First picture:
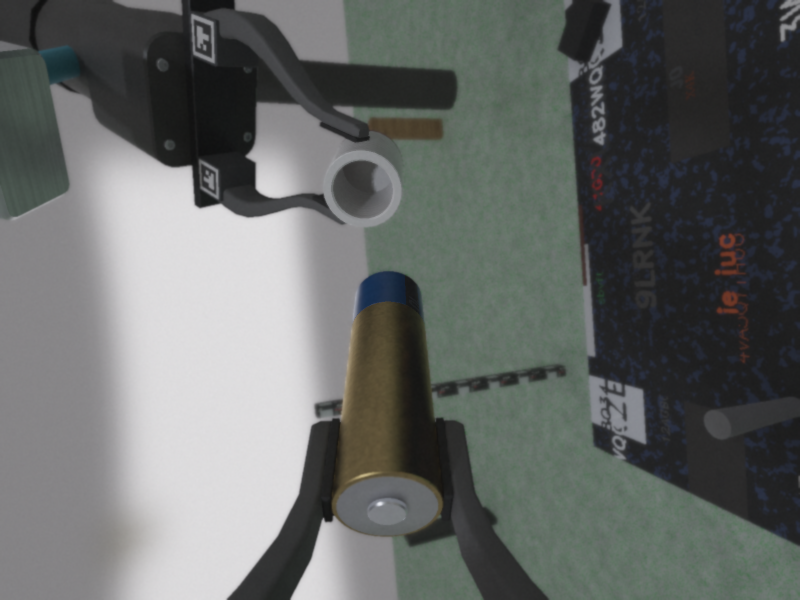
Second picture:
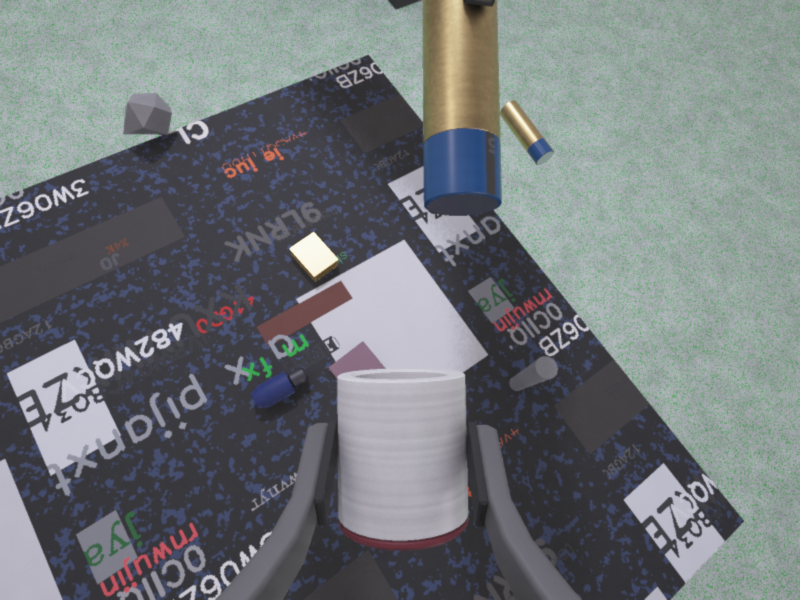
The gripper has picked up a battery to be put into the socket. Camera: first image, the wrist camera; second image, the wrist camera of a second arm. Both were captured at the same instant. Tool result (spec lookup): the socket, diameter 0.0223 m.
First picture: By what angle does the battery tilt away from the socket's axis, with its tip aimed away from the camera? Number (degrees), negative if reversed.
-1
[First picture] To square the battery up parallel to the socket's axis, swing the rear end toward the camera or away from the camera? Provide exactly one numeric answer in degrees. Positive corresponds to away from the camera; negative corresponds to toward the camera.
-1
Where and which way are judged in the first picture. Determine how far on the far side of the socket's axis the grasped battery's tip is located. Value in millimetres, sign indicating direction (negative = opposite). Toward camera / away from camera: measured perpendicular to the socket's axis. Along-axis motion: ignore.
18
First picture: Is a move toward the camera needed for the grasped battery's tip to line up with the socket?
yes
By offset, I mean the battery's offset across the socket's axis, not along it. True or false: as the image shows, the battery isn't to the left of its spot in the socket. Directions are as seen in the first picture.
True
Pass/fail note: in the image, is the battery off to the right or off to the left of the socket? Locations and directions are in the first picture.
Off to the right
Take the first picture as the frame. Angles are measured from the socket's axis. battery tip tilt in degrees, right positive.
-2
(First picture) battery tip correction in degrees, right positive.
2
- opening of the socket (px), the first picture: (362, 191)
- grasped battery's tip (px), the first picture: (388, 299)
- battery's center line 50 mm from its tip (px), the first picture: (388, 423)
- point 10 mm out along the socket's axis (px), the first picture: (360, 200)
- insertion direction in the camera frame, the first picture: [0.00, -0.54, 0.84]
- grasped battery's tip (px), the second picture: (462, 206)
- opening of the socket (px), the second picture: (401, 373)
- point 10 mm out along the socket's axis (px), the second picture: (400, 330)
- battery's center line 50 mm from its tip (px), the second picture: (459, 32)
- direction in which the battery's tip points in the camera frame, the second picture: [0.00, 1.00, -0.10]
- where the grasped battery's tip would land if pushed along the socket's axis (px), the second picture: (466, 367)
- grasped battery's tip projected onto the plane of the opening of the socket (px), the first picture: (392, 239)
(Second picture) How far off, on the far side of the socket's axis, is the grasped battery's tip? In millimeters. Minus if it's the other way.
16
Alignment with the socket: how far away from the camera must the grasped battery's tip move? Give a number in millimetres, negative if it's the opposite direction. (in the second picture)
-16
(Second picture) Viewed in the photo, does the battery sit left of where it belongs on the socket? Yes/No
No
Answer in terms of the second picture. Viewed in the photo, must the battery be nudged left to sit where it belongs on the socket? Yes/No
Yes
